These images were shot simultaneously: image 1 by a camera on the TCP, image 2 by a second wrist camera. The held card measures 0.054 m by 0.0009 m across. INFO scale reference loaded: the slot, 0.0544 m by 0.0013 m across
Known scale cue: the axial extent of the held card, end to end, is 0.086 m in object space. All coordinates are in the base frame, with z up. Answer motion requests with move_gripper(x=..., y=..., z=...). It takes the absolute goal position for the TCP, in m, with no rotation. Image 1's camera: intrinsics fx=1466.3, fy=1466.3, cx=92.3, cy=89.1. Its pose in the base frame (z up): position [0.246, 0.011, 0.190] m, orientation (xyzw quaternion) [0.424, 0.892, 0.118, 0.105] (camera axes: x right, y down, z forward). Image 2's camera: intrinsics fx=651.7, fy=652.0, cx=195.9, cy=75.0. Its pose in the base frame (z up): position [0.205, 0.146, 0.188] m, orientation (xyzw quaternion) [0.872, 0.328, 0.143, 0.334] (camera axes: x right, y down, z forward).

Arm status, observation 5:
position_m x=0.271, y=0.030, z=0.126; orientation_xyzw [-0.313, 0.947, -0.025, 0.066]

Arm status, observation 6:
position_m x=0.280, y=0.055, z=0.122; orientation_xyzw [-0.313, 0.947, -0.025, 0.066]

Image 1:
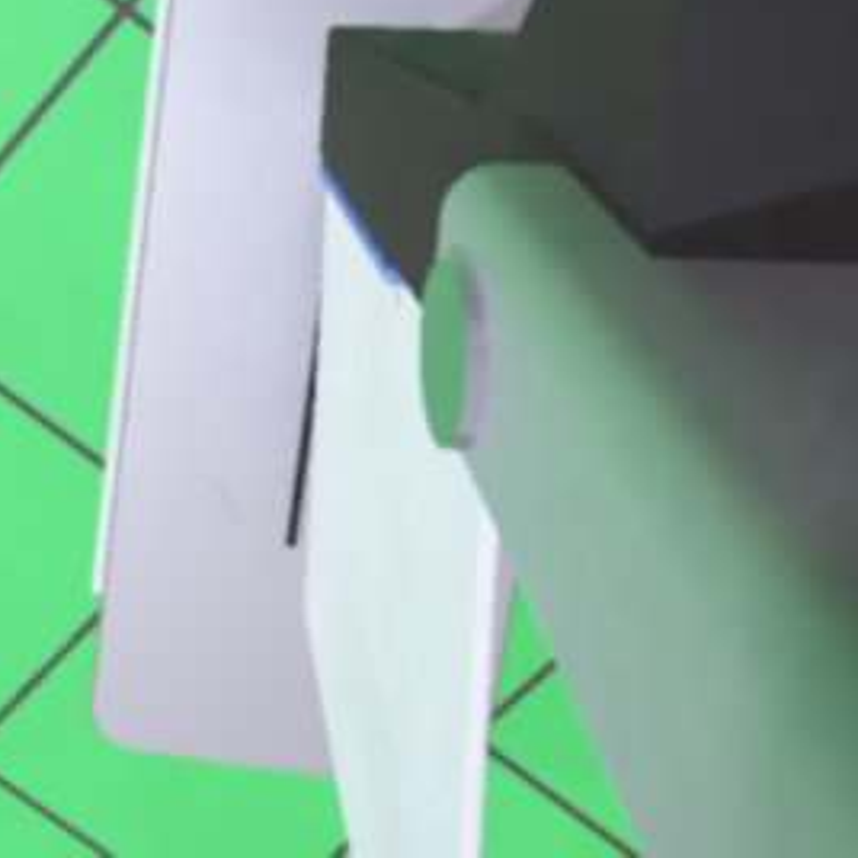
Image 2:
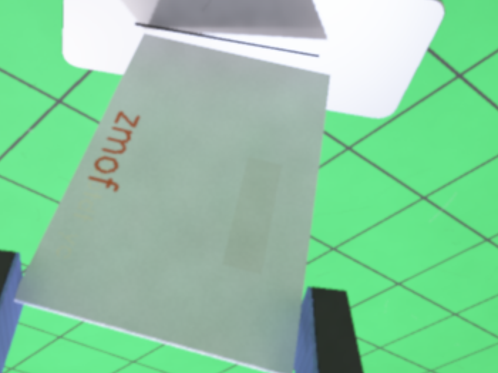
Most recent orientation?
[-0.313, 0.947, -0.025, 0.066]
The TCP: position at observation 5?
x=0.271, y=0.030, z=0.126
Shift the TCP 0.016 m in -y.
move_gripper(x=0.280, y=0.039, z=0.122)
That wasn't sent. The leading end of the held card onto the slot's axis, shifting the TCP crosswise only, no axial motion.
move_gripper(x=0.278, y=0.054, z=0.122)
